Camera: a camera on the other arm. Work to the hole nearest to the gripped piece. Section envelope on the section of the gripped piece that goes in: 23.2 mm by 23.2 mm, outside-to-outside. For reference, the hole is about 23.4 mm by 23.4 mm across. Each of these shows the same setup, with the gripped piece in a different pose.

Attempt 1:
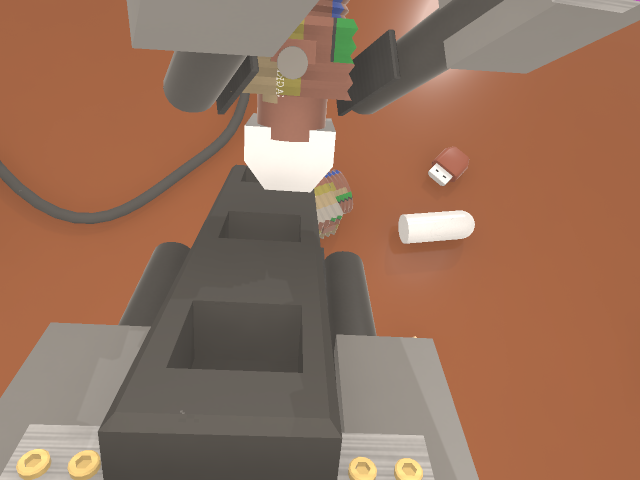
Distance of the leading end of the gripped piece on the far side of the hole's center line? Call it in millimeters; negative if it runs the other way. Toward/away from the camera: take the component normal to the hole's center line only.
-3.7
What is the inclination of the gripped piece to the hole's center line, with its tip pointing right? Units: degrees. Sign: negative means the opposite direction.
0
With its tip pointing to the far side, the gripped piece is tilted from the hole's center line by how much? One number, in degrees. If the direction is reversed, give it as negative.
0
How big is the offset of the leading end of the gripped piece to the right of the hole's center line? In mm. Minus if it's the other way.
7.1
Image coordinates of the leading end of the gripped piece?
[288, 184]
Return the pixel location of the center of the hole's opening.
[262, 225]
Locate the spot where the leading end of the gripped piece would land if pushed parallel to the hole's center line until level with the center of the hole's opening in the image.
[285, 230]
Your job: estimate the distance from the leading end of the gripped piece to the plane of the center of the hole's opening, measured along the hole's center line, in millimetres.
14.4

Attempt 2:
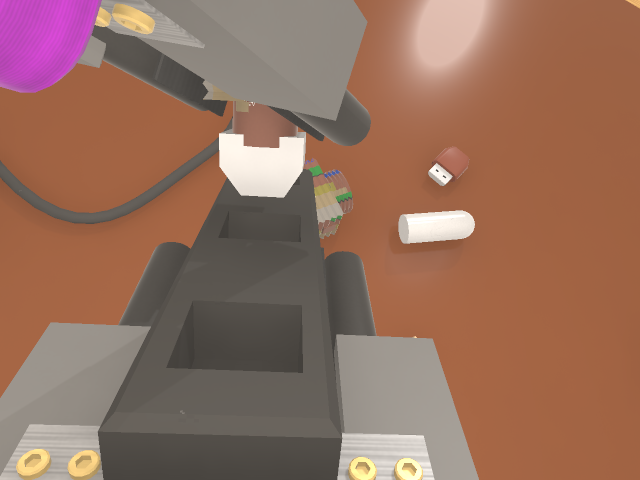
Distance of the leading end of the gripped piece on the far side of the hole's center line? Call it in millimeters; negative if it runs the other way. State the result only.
4.0
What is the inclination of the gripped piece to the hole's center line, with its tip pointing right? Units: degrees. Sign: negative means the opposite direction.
1
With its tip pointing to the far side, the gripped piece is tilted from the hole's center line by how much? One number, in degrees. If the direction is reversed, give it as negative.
-6
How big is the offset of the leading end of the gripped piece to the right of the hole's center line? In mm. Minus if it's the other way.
0.3
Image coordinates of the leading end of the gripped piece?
[264, 192]
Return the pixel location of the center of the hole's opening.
[262, 225]
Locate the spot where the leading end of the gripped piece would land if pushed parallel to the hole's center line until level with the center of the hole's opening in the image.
[263, 221]
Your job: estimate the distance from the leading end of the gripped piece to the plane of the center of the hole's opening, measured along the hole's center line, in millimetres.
9.3

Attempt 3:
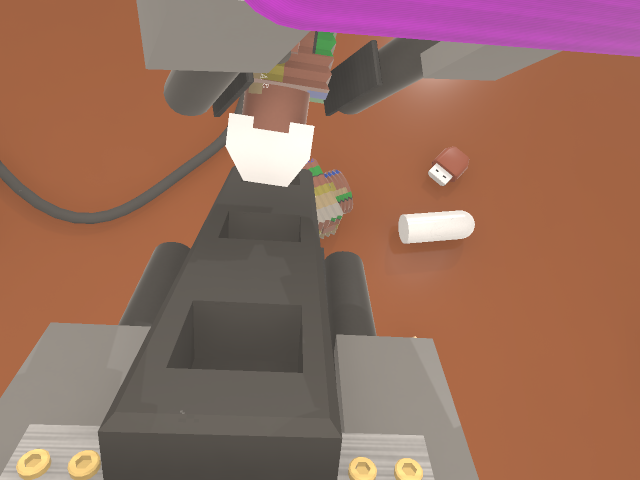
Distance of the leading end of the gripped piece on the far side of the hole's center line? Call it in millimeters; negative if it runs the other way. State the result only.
2.2
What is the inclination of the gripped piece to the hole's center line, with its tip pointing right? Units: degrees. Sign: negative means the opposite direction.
-5
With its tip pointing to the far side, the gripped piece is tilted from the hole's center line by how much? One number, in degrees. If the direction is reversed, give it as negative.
-11
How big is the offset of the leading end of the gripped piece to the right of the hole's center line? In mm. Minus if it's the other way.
0.9
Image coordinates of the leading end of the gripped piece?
[267, 182]
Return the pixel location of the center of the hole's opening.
[262, 225]
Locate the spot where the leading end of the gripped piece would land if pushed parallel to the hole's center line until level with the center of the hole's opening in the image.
[265, 223]
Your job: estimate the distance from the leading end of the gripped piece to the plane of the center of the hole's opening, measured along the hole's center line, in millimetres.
13.1

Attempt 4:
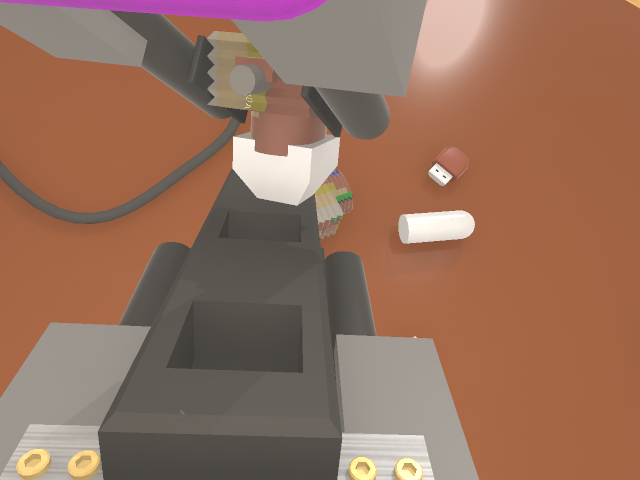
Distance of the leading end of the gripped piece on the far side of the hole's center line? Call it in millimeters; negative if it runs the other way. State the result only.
0.0
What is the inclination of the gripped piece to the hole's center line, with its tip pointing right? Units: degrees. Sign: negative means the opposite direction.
0
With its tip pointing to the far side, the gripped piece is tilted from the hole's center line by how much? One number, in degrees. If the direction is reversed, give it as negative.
0
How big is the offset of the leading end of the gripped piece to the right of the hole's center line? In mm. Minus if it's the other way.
6.7
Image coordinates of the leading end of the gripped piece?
[286, 196]
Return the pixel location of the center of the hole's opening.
[262, 225]
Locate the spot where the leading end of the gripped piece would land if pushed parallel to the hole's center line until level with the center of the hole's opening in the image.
[284, 226]
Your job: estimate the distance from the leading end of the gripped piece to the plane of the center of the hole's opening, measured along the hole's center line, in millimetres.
9.7

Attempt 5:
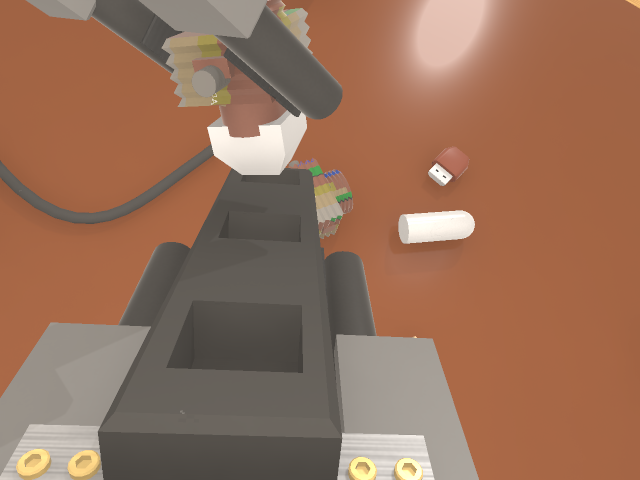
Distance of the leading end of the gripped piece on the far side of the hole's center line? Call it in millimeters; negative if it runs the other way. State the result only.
17.3
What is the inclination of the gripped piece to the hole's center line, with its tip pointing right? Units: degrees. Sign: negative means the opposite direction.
12
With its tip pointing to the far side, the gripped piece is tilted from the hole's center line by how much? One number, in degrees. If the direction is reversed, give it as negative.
8
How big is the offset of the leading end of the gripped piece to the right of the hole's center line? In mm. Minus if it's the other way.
0.9
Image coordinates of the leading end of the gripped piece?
[267, 166]
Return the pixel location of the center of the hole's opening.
[262, 225]
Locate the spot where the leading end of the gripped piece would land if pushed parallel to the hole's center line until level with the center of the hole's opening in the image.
[265, 207]
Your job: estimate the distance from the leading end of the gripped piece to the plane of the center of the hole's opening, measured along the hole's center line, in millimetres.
14.0

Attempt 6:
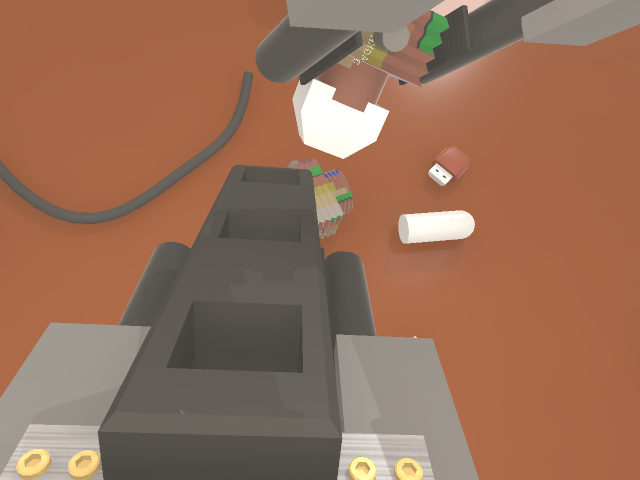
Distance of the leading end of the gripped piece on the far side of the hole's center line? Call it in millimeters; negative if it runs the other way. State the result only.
8.4
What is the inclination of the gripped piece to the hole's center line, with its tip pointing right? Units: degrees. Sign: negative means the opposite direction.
-18
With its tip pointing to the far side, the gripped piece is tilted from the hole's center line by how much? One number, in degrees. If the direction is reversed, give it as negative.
-1
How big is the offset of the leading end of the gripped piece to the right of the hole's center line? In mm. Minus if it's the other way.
16.4
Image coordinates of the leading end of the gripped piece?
[320, 146]
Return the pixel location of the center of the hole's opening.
[262, 225]
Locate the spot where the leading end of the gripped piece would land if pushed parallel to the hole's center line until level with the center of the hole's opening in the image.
[315, 219]
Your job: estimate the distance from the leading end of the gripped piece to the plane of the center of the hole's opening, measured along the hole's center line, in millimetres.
23.7

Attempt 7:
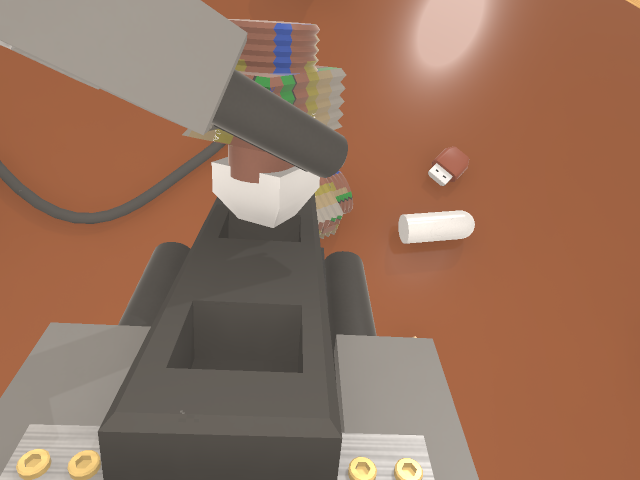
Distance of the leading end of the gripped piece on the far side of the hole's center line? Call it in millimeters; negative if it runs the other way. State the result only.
3.4
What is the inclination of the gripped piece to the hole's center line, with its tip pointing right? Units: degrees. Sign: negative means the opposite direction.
1
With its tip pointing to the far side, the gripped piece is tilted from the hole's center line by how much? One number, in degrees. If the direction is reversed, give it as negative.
2
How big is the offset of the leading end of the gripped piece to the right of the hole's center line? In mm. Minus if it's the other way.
1.4
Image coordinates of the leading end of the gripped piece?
[267, 216]
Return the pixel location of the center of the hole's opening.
[262, 225]
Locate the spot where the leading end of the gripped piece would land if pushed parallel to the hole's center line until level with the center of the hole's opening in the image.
[267, 221]
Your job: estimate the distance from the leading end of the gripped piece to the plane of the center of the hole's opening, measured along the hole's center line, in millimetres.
1.7

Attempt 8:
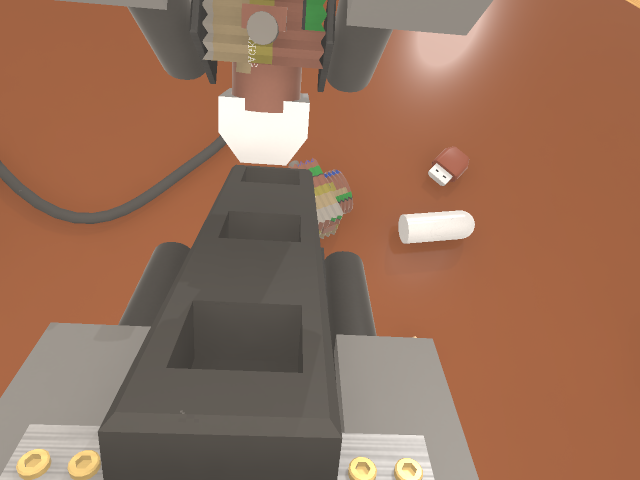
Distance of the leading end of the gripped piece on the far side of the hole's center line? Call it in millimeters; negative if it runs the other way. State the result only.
0.0
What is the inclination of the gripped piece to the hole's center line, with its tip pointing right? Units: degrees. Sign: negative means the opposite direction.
0
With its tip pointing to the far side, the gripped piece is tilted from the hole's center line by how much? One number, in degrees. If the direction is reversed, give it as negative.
0
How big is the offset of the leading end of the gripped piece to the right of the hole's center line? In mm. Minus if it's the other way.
0.0
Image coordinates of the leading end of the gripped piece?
[264, 158]
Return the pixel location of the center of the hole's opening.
[262, 225]
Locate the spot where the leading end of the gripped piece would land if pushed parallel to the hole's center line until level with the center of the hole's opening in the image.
[262, 225]
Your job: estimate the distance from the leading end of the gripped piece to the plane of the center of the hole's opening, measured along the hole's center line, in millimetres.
20.7
